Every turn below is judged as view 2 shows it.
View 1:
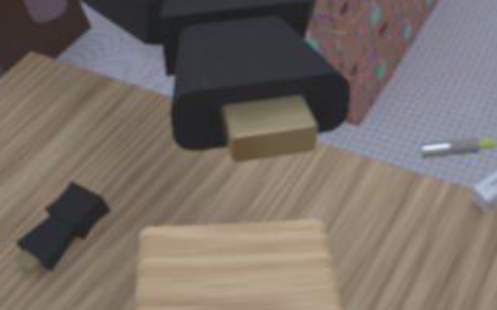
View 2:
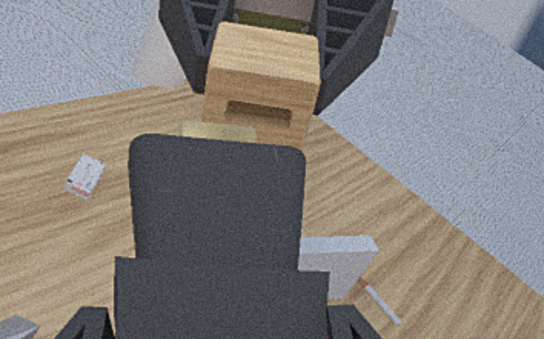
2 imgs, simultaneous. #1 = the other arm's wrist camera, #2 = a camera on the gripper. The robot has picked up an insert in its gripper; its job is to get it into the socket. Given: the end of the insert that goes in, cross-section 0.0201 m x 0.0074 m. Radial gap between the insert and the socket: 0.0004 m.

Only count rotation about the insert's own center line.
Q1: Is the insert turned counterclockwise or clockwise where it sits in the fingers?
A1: clockwise
